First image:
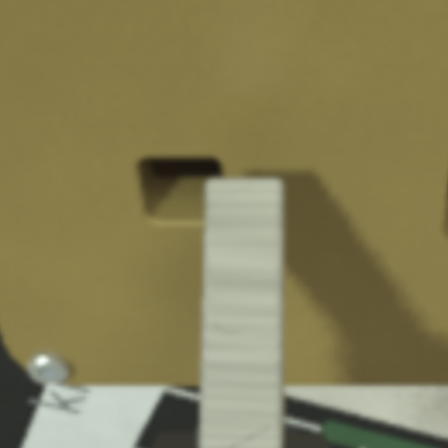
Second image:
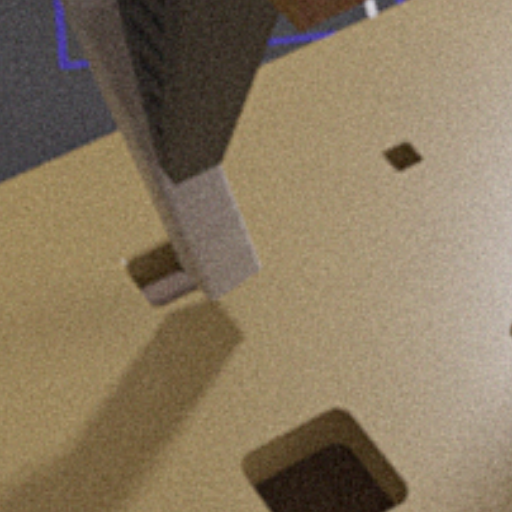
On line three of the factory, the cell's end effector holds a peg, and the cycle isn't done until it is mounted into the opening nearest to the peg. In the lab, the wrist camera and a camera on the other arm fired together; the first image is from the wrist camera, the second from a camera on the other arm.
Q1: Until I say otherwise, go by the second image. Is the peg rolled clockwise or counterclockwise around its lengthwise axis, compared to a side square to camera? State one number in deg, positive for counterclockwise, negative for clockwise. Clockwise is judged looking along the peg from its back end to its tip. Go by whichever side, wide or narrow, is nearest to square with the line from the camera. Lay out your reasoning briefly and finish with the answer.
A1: Across its tip, its midline runs from (198, 282) to (244, 252)
Square to the camera, that would run from (196, 278) to (247, 256)
So it's rolled about 12° counterclockwise
Final answer: 12

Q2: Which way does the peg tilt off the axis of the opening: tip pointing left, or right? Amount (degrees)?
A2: Right, 11°

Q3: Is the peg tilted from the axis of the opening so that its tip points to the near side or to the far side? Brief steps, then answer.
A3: If it were straight, the peg would be seen about 40° from end-on
It's seen about 35° from end-on
Its back end leans 40 - 35 = 5° to the near side, so its tip points to the far side
Final answer: Far side

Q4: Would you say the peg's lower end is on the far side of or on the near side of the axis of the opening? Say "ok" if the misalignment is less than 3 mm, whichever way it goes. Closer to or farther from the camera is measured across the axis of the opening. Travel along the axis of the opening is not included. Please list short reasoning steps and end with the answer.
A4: The second image: tip at (221, 267), opening at (167, 270)
The first image: tip at (246, 197), opening at (183, 191)
Let g be the gap along the axis, d the offset away from the second image's camera, and s the offset to the right in the second image
s ≈ 7.3 mm
In the second image it looks -0.4 mm out along the axis: 0.64 g + 0.77 d - 0.02 s = -0.4
In the first image it looks -0.2 mm out along the axis: 0.68 g - 0.22 d - 0.7 s = -0.2
Solving: g = 5.6 mm, d = -5.0 mm
Final answer: Near side

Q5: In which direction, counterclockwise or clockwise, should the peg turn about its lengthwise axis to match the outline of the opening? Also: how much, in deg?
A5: 0°
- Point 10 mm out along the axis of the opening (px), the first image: (178, 254)
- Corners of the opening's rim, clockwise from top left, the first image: (136, 159), (221, 159), (226, 222), (147, 222)
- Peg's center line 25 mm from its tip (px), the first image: (243, 404)
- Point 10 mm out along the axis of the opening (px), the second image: (162, 221)
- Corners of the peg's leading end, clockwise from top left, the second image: (185, 264), (230, 234), (258, 270), (212, 301)
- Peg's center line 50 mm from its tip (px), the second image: (118, 26)
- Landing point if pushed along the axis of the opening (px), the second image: (223, 294)
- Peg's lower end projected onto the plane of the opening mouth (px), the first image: (247, 162)

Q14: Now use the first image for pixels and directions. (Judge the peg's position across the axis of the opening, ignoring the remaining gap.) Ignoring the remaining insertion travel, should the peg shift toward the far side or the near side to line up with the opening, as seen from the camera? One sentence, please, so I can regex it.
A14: It should shift toward the far side.
